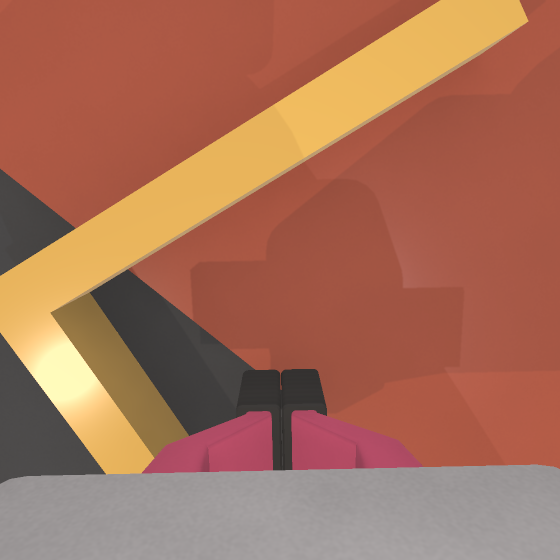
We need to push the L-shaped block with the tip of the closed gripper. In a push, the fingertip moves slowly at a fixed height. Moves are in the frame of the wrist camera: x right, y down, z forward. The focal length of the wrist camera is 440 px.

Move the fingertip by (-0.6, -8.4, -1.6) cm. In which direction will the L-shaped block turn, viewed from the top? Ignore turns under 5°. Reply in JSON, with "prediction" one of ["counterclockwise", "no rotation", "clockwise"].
{"prediction": "counterclockwise"}
